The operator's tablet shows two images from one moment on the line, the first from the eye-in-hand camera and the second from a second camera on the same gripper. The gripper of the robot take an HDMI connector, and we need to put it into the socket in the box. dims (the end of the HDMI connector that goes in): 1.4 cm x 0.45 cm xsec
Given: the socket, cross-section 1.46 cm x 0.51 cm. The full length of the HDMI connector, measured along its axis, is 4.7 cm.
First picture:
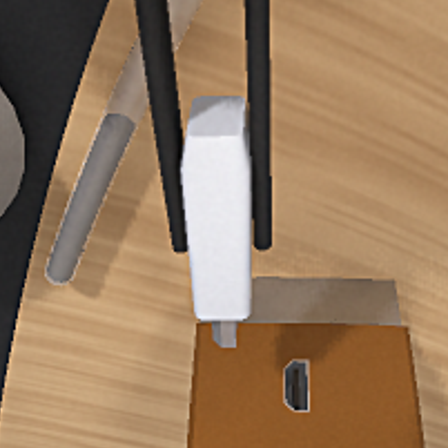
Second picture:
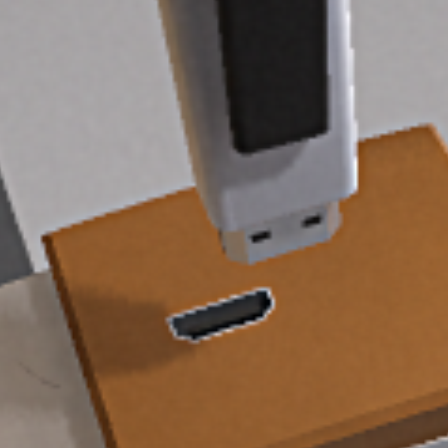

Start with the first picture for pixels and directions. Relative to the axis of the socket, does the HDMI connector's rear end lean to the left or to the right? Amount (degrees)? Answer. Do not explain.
1 degree right
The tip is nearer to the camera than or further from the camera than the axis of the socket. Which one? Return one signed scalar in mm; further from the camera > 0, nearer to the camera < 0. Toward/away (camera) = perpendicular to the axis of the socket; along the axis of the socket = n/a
-5.8
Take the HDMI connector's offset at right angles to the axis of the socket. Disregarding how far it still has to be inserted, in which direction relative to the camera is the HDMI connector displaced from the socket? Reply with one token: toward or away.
toward
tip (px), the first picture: (225, 322)
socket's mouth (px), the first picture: (296, 385)
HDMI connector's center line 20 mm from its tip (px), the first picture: (222, 246)
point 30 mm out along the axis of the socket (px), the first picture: (301, 297)
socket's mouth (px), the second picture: (223, 316)
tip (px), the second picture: (283, 240)
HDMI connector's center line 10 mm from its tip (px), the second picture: (275, 181)
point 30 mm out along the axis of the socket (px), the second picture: (197, 170)
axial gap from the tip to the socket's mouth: 29.2 mm
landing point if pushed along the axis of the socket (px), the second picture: (297, 380)
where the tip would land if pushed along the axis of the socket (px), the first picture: (232, 406)
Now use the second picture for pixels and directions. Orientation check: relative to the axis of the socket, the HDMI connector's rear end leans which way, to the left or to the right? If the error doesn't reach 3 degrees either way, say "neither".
neither
